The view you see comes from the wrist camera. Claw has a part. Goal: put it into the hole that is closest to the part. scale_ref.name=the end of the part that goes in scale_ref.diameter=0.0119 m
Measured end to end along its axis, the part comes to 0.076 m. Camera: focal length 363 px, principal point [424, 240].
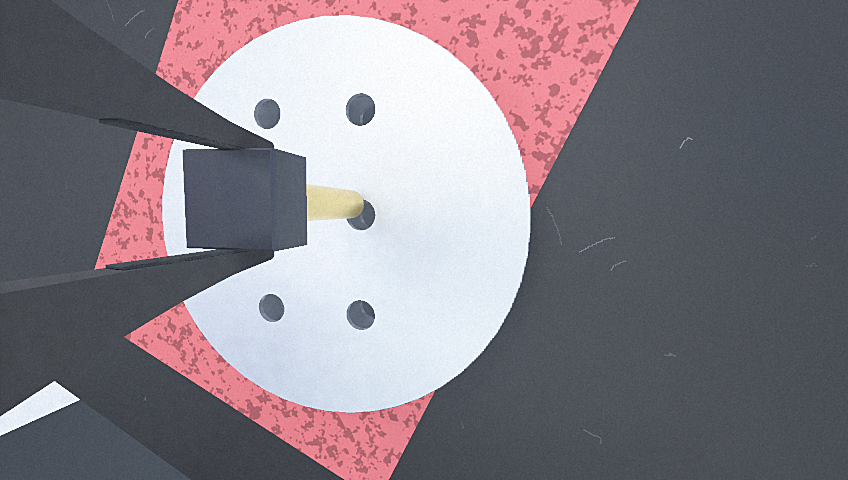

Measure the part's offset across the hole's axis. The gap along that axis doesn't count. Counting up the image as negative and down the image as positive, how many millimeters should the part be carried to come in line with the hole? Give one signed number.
+4.5 mm

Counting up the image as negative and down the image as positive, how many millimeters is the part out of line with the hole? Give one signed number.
-4.5 mm

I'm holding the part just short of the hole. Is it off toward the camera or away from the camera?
It's off away from the camera.

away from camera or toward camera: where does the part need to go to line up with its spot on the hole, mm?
toward camera, 3.7 mm

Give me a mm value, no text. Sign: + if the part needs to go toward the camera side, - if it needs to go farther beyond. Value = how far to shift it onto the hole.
3.7

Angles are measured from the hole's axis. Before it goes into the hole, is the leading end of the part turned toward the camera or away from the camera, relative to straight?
away

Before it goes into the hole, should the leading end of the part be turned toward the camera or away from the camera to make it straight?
toward
